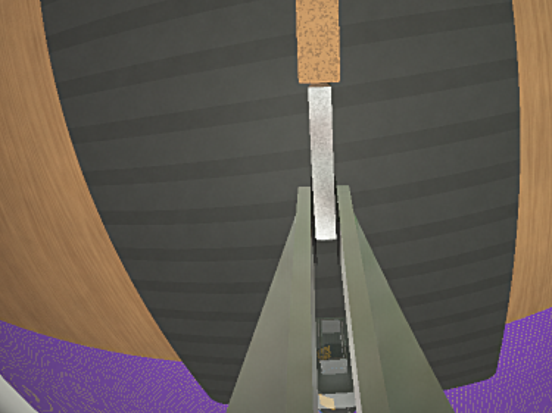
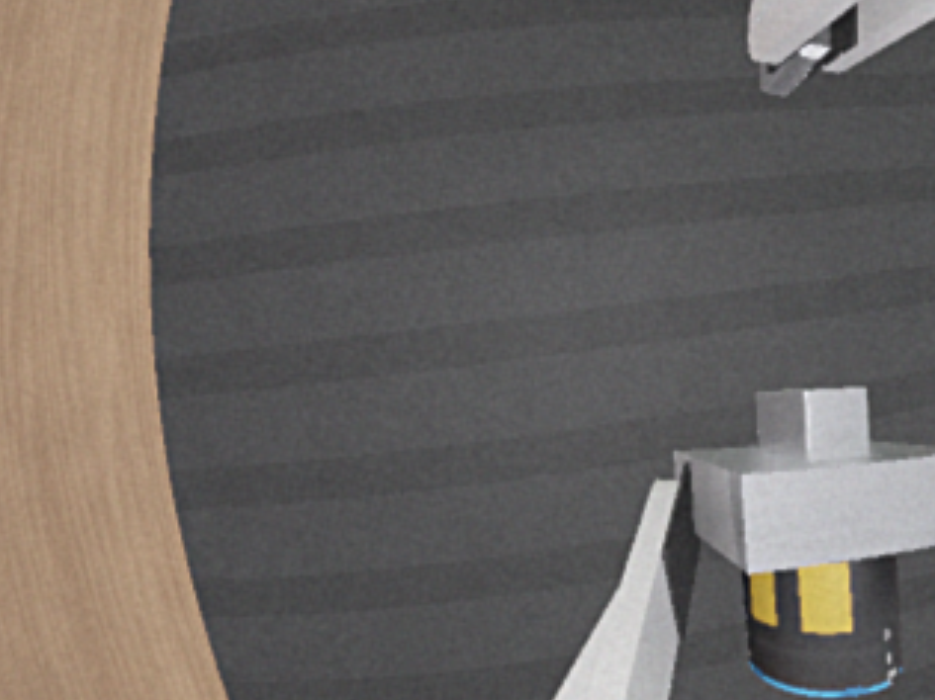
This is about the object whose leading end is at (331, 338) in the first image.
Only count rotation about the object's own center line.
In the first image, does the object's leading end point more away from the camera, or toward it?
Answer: Toward
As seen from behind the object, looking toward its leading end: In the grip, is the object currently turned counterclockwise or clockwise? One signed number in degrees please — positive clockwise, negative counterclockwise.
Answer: 22
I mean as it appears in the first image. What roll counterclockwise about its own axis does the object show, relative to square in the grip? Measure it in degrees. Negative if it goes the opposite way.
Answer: 22
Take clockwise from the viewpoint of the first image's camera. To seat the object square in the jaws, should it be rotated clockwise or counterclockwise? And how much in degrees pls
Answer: Clockwise, 22°
